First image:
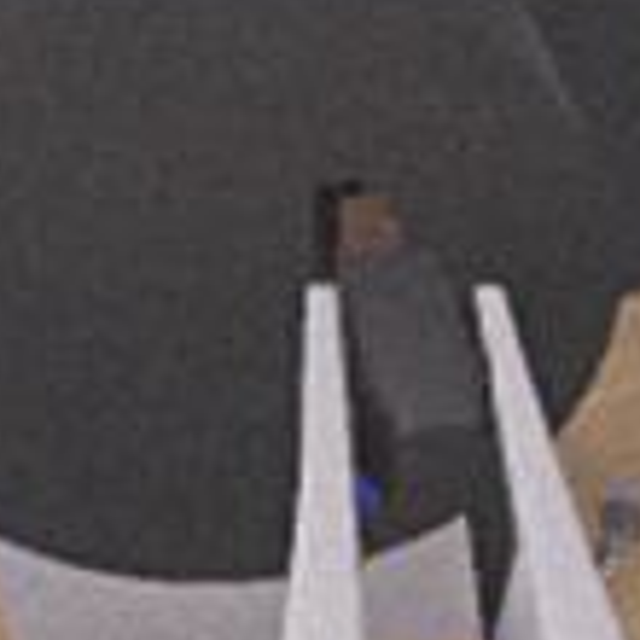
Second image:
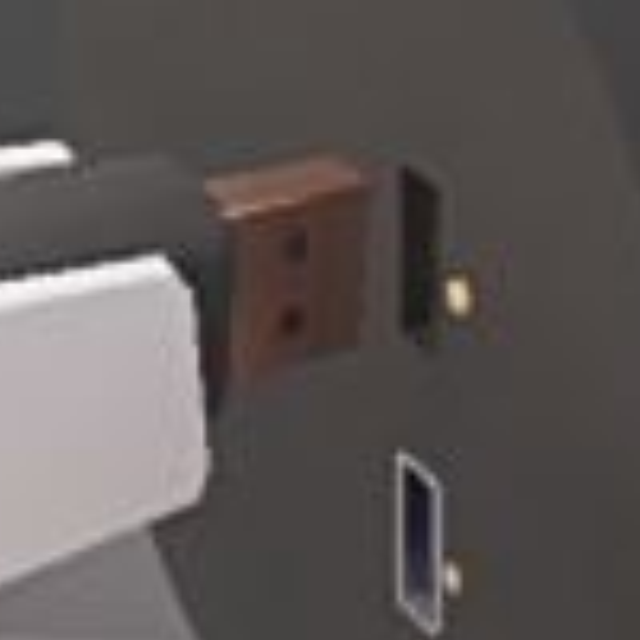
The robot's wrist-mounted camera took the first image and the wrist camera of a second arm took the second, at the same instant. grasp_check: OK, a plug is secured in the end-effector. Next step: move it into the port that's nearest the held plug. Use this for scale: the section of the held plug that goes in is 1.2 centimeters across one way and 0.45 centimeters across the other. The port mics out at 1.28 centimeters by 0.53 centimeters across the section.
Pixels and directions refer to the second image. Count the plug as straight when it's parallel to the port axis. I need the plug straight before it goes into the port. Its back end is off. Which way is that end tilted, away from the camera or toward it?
Toward the camera.
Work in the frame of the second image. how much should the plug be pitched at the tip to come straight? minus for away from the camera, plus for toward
+5°
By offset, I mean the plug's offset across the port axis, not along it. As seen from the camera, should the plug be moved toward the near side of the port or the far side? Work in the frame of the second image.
far
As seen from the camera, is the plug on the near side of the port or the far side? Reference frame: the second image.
near
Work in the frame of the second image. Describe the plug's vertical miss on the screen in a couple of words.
Too far up
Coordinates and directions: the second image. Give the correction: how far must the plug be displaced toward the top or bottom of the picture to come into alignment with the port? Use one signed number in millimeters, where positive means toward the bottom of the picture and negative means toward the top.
+1.8 mm
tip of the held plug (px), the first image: [359, 243]
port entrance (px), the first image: [338, 228]
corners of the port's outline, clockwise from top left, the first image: [313, 184], [361, 180], [361, 270], [316, 274]
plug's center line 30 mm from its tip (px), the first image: [423, 433]
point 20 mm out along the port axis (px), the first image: [361, 350]
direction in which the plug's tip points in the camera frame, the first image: [-0.12, -0.59, 0.80]
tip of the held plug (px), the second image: [347, 253]
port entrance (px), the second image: [419, 263]
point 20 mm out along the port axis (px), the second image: [156, 331]
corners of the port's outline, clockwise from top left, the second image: [399, 161], [440, 189], [438, 363], [399, 332]
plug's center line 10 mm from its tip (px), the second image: [217, 282]
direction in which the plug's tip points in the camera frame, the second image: [0.79, -0.32, 0.52]
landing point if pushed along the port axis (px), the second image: [430, 232]
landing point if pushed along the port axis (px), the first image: [351, 206]
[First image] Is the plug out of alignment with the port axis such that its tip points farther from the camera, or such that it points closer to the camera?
farther
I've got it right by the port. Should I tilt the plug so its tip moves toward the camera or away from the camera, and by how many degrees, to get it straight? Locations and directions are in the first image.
Tip toward the camera, 3°
